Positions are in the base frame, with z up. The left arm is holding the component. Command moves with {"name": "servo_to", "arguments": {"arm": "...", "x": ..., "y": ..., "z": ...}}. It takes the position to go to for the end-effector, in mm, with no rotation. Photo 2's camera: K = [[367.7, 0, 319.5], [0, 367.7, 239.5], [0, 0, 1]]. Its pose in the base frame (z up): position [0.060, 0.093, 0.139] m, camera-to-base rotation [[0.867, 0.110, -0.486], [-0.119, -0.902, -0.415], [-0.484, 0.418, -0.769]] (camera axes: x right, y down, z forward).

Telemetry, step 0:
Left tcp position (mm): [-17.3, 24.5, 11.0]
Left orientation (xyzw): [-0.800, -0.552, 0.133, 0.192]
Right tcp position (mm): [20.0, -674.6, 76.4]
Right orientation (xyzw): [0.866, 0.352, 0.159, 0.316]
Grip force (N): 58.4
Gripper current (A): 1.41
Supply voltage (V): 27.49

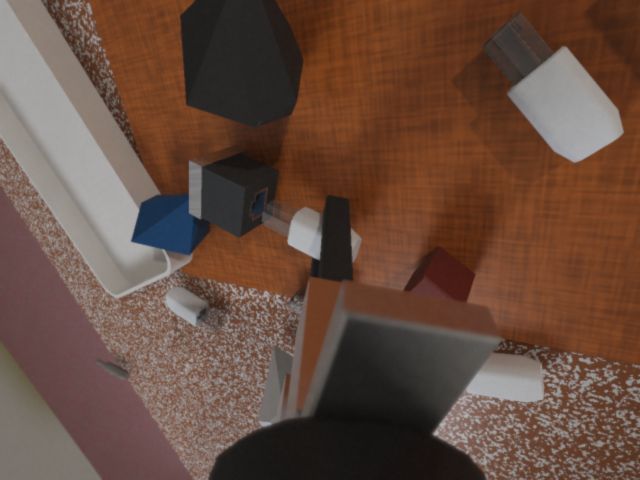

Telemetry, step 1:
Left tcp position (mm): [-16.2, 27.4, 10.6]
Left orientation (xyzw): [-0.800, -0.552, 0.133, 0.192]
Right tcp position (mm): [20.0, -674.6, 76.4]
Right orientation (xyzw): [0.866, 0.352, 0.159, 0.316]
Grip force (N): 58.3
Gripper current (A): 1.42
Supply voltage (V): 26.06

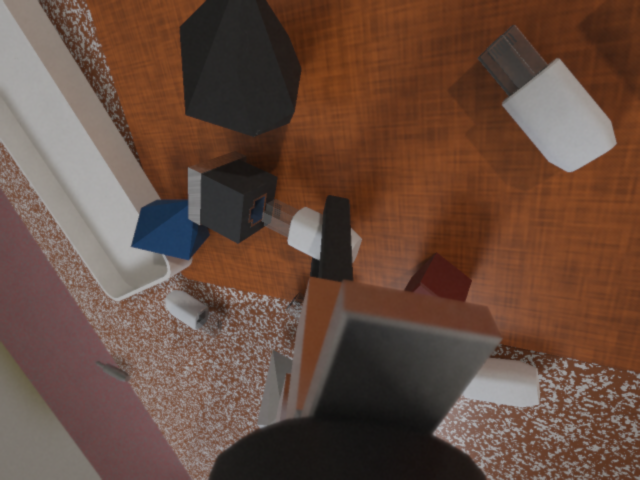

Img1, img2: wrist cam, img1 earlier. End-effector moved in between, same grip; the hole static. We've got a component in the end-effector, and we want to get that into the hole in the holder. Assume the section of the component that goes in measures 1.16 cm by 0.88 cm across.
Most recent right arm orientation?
[0.866, 0.352, 0.159, 0.316]
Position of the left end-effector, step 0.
[-17.3, 24.5, 11.0]
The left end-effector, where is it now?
[-16.2, 27.4, 10.6]
